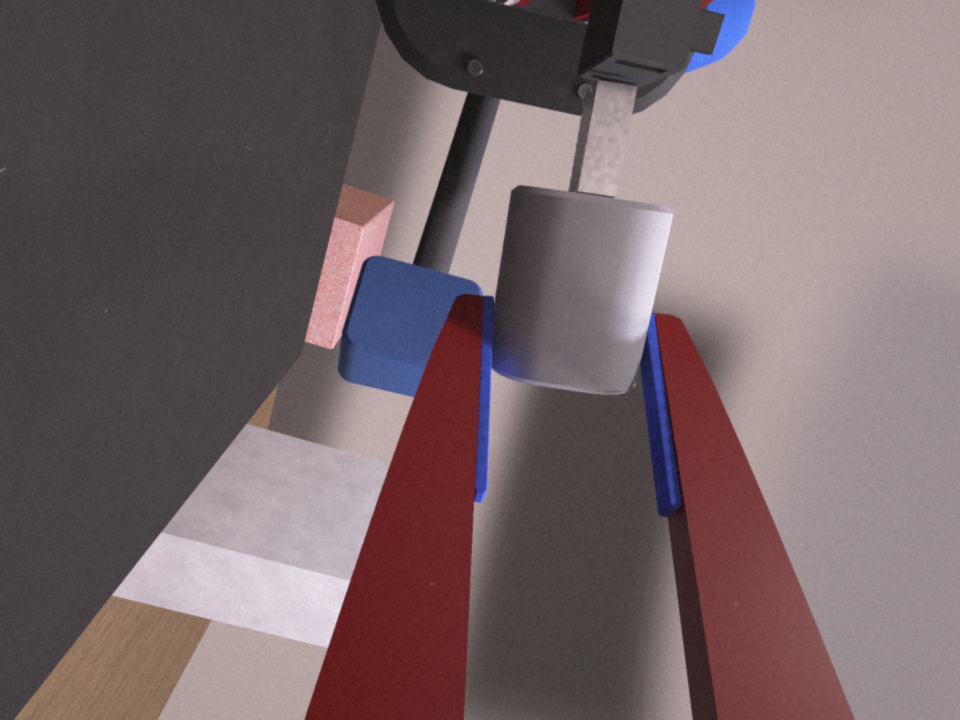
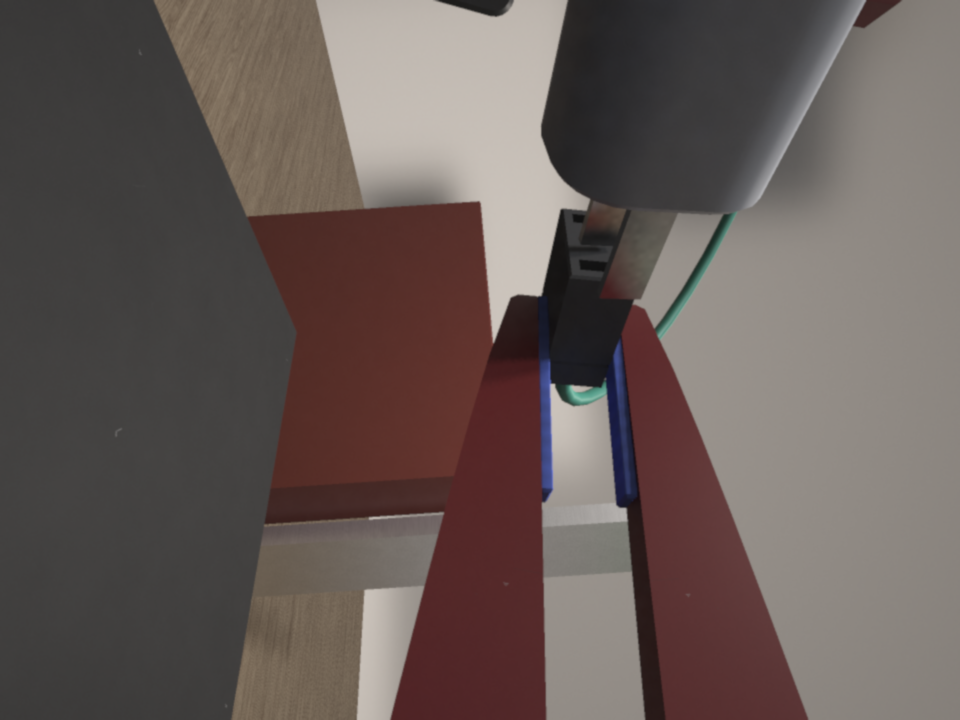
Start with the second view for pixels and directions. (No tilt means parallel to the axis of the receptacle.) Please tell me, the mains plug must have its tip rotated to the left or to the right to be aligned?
To the right.
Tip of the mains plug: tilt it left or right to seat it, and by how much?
Right by 2°
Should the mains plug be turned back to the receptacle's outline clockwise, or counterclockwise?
clockwise
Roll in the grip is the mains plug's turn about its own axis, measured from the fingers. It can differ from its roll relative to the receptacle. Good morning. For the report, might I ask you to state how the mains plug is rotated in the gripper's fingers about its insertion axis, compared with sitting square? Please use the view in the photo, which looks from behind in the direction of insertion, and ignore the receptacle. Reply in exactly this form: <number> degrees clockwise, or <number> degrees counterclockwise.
4 degrees counterclockwise
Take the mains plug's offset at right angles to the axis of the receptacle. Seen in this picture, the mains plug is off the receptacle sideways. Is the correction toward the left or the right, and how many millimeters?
Toward the left, 2.6 mm
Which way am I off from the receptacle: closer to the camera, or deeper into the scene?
Closer to the camera.
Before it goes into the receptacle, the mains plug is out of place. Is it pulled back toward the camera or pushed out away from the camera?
Pulled back
